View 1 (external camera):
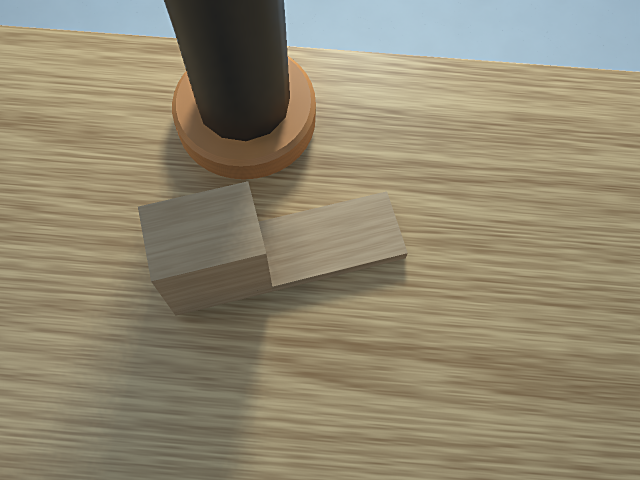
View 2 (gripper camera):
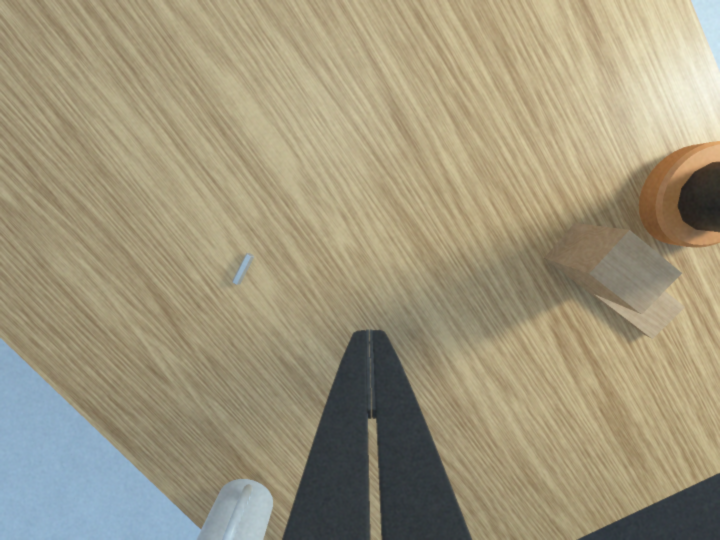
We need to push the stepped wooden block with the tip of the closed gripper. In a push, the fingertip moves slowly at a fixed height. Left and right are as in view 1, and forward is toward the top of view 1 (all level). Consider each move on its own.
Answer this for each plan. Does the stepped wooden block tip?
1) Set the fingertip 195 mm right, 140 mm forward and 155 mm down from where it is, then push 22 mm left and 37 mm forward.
No.
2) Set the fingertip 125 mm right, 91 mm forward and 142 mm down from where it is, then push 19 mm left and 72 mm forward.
No.
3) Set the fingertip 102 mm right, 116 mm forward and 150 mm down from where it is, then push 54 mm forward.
No.
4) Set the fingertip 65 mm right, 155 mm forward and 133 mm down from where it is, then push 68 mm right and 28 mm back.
No.
